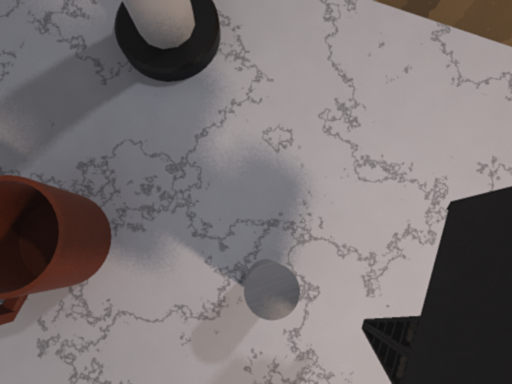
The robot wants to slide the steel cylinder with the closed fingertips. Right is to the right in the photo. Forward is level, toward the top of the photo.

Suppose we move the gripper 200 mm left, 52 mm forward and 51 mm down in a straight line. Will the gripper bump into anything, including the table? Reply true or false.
true
